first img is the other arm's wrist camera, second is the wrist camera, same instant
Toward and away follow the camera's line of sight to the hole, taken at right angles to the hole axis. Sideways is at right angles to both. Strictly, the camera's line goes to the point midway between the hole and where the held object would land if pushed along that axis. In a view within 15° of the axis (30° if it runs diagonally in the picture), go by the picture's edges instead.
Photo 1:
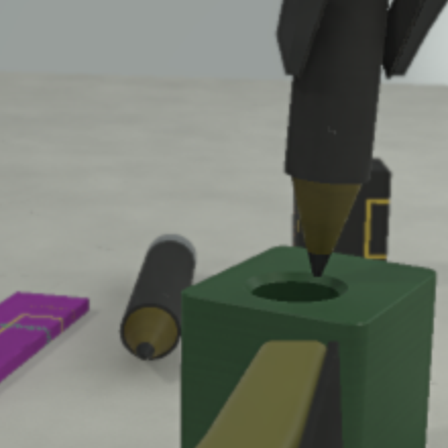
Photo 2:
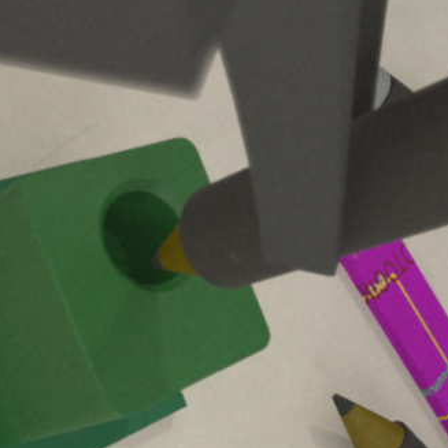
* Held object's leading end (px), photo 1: [317, 276]
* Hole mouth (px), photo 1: [295, 286]
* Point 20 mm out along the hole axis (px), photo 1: [298, 191]
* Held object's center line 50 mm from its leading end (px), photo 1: [340, 35]
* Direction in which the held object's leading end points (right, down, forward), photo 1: [-0.12, 0.97, 0.23]
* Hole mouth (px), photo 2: [151, 235]
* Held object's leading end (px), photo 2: [155, 262]
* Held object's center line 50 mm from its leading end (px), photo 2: [341, 192]
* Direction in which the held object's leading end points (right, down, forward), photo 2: [-0.65, 0.18, 0.74]
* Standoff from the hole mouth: 1 mm
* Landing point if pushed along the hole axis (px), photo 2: [151, 264]
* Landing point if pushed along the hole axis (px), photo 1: [316, 282]
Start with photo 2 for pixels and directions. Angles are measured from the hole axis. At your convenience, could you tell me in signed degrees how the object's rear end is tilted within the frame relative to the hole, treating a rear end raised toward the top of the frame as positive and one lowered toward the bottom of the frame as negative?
-2°
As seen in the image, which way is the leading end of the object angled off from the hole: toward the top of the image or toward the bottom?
top
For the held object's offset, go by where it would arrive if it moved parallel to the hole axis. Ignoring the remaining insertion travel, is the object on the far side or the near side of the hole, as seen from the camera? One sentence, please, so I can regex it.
It is on the near side.
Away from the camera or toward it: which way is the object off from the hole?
toward
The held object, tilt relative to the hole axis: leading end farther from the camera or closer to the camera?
Farther
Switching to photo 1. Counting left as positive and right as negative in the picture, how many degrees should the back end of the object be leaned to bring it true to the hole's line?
3°
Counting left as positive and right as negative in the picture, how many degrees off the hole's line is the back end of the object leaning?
-3°
